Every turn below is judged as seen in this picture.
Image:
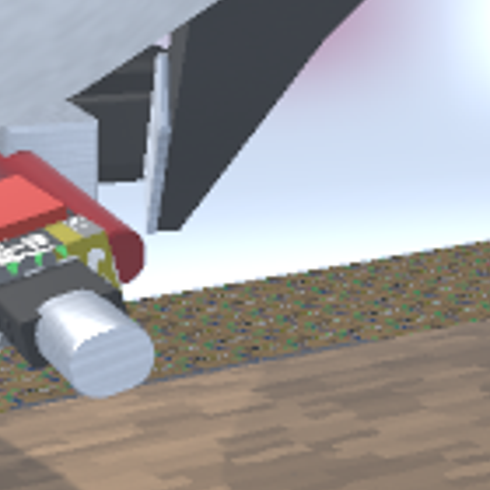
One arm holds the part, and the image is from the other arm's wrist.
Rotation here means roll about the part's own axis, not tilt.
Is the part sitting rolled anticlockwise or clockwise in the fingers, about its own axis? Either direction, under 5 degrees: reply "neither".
anticlockwise
